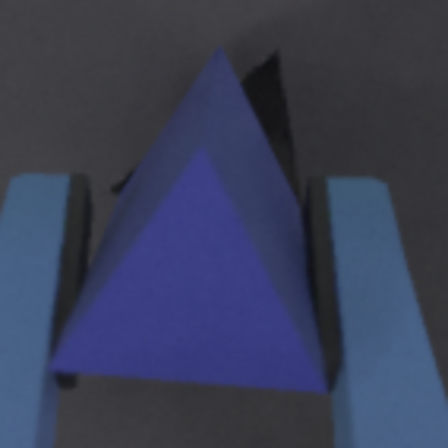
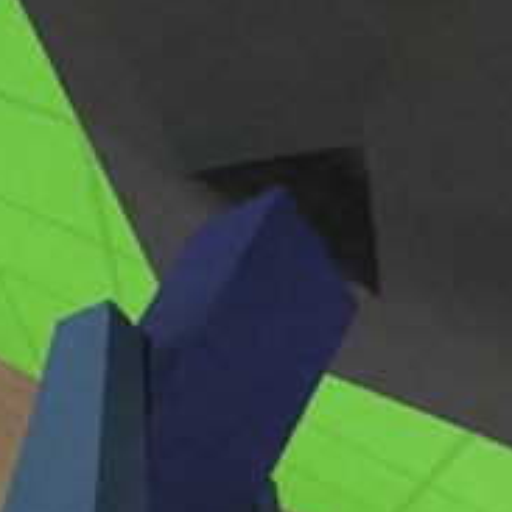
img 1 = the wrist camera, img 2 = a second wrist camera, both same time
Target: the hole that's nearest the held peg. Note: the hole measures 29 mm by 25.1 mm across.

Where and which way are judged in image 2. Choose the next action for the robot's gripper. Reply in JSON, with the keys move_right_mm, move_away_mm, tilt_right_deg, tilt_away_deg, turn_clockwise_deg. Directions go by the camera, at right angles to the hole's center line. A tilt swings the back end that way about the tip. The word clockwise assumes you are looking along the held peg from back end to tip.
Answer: {"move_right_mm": 1.0, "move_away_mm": -4.5, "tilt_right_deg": -1, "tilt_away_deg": -2, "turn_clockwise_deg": 16}
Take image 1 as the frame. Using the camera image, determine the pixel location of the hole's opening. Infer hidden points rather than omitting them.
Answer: (230, 170)
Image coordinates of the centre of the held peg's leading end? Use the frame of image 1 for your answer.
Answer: (212, 149)
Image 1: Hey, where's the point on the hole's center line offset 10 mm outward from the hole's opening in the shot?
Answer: (232, 195)
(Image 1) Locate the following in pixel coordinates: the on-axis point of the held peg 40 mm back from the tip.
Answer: (196, 266)
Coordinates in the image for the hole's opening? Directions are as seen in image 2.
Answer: (306, 211)
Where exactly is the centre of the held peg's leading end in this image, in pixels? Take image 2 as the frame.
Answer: (278, 241)
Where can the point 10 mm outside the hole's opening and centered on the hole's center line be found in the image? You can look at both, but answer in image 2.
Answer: (268, 276)
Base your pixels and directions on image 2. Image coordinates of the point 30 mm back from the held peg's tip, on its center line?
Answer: (156, 455)
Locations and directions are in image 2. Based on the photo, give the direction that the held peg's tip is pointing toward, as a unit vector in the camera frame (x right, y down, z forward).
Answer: [0.48, -0.85, 0.20]
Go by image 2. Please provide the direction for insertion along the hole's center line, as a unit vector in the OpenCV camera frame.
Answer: [0.49, -0.83, 0.24]
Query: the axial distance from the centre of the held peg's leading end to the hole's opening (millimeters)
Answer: 3.1 mm
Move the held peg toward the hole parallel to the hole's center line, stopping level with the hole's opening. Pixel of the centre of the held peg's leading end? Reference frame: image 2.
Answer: (289, 222)
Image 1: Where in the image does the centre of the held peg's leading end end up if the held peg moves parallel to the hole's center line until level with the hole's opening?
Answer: (212, 142)
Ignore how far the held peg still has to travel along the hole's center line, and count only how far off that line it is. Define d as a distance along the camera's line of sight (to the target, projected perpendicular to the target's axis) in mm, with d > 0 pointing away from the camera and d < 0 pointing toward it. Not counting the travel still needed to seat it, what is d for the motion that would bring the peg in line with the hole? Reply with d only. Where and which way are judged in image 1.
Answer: 4.0
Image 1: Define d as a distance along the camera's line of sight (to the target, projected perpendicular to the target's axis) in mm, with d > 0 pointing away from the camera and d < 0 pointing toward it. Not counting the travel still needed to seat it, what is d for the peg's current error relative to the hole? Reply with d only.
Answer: -4.0
